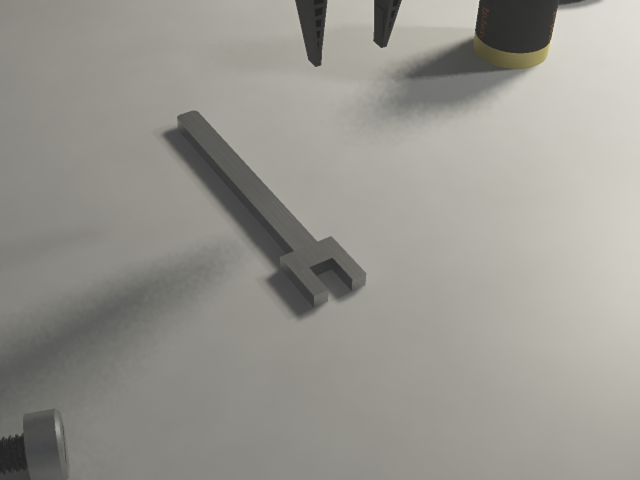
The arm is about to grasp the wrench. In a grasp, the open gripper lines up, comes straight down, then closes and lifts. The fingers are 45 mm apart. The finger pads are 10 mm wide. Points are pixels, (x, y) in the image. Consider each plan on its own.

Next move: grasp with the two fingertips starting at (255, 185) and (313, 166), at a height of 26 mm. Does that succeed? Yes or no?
No

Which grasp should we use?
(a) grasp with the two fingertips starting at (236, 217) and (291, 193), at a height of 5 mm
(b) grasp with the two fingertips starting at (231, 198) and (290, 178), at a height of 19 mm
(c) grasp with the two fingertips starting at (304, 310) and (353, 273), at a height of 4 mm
(a)

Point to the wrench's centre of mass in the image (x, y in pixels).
(263, 204)

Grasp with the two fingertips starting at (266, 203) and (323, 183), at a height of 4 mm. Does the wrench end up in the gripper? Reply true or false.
false
